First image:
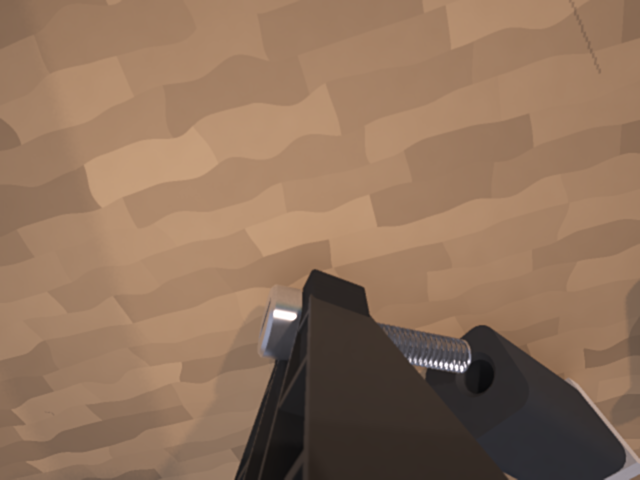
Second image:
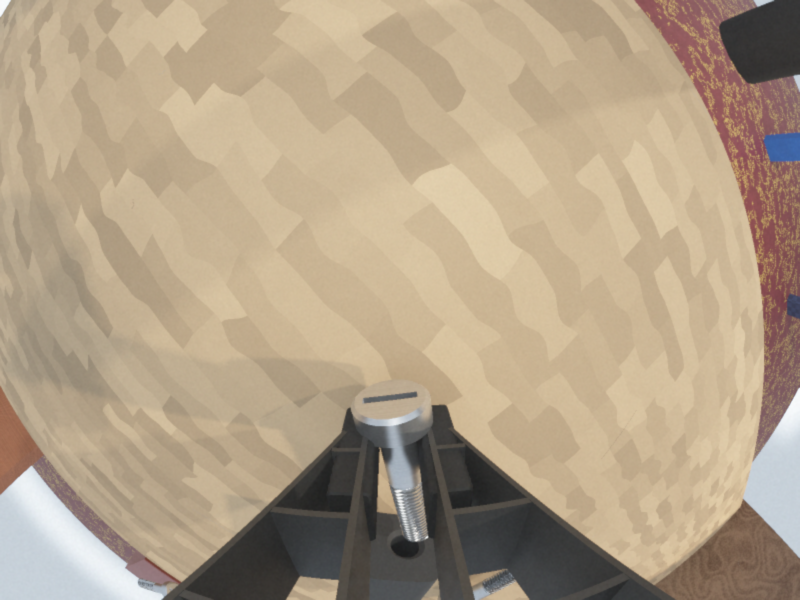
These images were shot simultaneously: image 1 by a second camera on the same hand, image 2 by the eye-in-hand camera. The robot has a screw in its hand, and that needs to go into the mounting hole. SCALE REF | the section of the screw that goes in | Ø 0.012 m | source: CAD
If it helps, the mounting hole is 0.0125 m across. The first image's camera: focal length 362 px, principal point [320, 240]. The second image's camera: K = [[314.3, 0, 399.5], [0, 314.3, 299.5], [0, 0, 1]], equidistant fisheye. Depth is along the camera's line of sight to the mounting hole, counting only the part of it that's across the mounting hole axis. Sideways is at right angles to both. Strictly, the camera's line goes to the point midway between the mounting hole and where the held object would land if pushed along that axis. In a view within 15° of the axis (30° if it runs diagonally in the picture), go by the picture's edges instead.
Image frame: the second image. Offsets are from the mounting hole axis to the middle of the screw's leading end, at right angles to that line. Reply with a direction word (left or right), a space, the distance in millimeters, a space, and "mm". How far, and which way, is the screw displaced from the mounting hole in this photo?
right 1.7 mm
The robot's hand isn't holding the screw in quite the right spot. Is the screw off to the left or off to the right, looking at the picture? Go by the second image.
It's off to the right.
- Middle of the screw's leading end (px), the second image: [416, 531]
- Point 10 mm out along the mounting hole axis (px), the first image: [455, 361]
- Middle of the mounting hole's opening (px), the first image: [474, 373]
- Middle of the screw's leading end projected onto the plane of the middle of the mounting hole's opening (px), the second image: [411, 542]
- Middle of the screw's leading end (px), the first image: [461, 356]
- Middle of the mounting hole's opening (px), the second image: [406, 543]
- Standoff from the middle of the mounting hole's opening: 9.0 mm
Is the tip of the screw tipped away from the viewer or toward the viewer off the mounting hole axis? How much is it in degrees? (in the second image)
Away, 10°
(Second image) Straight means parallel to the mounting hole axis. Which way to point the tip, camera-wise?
Toward the camera.
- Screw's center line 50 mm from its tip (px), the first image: [325, 330]
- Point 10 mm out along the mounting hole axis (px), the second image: [411, 532]
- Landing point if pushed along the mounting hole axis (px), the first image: [478, 367]
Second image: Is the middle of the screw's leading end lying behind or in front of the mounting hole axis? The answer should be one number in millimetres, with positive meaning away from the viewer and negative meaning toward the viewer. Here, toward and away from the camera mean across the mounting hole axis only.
2.2
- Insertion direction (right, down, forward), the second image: [-0.22, 0.95, 0.22]
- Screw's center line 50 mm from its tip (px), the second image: [399, 449]
